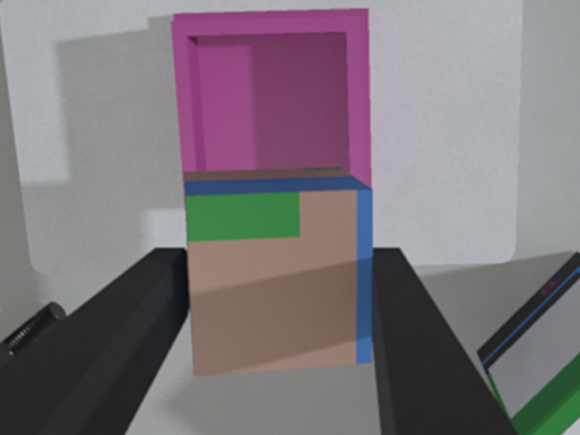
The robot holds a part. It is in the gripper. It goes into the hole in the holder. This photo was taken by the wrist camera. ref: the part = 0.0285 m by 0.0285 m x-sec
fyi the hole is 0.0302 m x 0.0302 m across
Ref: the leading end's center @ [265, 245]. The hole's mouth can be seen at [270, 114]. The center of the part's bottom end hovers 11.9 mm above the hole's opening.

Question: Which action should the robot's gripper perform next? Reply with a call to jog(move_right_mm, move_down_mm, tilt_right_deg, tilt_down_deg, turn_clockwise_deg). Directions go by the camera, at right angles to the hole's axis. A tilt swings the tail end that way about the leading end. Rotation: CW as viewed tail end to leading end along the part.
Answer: jog(0.4, -23.0, -11, 1, -1)

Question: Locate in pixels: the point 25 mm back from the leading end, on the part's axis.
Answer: [282, 282]

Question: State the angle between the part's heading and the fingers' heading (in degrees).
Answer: 11°

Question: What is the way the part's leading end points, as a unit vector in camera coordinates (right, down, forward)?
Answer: [-0.20, -0.24, 0.95]

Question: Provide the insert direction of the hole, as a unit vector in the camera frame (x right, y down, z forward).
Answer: [0.00, -0.25, 0.97]

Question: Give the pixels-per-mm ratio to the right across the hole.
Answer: 5.2

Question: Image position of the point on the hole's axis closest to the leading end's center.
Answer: [264, 120]

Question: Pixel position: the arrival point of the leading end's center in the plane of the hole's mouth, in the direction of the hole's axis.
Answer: [270, 231]

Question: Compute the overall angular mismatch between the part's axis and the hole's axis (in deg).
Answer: 11°
